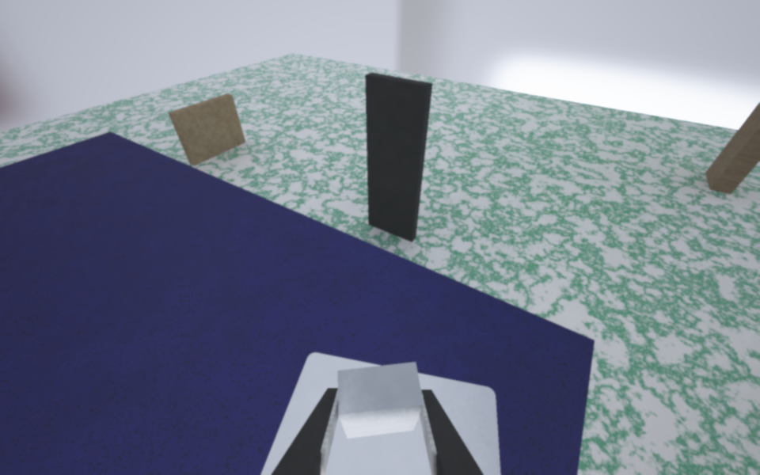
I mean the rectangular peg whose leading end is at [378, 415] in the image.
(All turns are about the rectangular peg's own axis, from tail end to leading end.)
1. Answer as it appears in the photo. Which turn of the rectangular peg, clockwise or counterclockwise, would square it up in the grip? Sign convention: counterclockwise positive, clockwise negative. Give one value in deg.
-7
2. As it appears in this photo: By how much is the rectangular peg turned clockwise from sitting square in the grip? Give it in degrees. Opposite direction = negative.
-7
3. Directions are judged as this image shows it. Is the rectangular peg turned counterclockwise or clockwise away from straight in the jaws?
Counterclockwise
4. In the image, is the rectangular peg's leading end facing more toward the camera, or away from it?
Away
